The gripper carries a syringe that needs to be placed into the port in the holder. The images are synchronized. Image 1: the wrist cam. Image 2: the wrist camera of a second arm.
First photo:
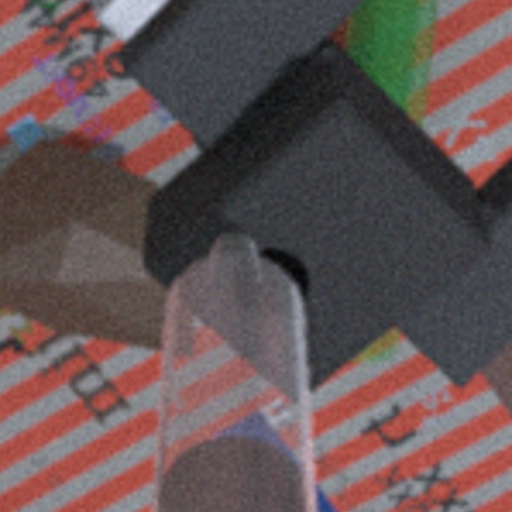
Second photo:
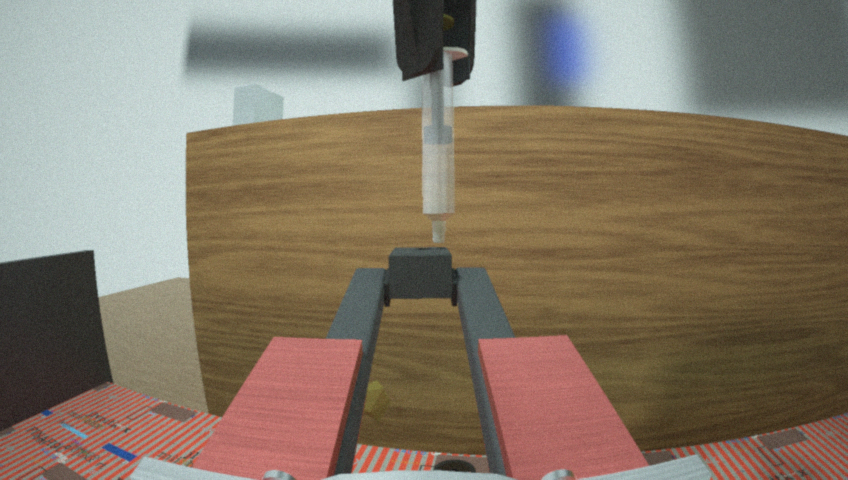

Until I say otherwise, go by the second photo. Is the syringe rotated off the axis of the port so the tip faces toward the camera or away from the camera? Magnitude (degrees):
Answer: 0°

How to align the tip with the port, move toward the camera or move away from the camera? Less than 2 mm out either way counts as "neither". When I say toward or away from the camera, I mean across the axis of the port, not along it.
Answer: neither

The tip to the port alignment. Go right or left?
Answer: Left
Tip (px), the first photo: (234, 253)
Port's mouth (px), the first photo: (270, 282)
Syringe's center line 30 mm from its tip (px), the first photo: (234, 430)
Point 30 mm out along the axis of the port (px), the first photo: (277, 458)
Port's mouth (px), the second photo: (424, 248)
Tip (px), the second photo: (439, 242)
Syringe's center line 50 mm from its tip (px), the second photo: (437, 115)
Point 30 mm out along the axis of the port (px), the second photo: (423, 172)
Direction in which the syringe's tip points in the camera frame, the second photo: [0.01, 1.00, 0.06]
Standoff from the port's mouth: 2.6 mm
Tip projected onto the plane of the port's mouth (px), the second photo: (439, 248)
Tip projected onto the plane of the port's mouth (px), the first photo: (234, 241)

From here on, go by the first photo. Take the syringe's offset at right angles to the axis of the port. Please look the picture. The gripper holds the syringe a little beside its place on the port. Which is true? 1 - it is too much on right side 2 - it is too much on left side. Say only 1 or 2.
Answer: 2
